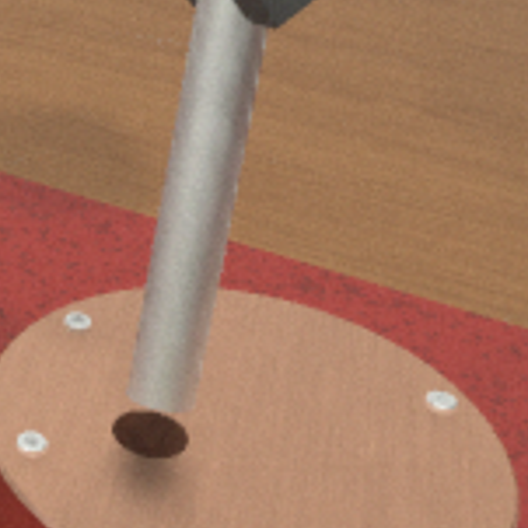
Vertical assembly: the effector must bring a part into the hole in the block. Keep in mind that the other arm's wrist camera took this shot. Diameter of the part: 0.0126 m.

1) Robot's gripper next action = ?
Tilt the part's back end 18 deg toward the camera, pivoting on its lower end. Shift the part 0.1 cm left. Then guide it straight in.
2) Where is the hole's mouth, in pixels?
x=150, y=433
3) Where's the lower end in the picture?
x=160, y=399
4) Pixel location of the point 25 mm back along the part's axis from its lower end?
x=184, y=271
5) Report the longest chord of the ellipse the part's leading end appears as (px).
70
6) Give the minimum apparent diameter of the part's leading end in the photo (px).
22
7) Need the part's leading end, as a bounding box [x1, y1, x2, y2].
[126, 386, 194, 412]
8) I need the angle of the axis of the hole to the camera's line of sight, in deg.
52
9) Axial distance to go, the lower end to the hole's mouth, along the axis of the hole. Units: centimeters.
0.8 cm
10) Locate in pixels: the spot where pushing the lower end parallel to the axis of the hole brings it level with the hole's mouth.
x=153, y=434
